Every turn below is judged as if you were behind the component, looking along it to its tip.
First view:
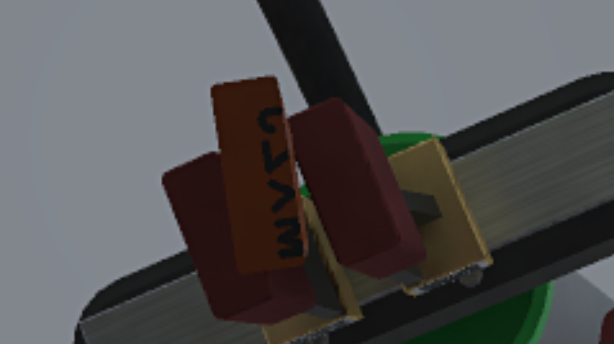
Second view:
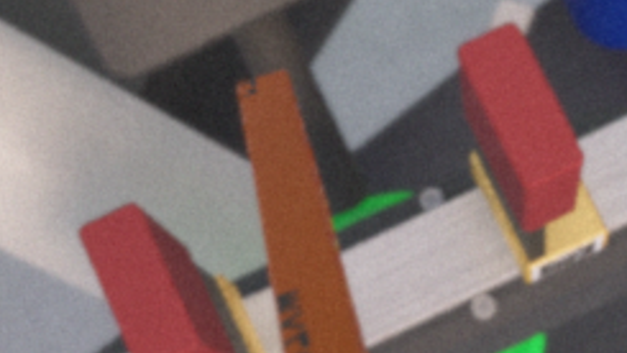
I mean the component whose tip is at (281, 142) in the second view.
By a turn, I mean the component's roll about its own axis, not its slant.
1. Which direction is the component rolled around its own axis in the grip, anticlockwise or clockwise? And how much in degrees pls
14.7° anticlockwise
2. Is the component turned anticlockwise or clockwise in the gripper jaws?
anticlockwise
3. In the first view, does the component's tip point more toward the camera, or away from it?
toward
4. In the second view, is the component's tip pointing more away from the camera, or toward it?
away
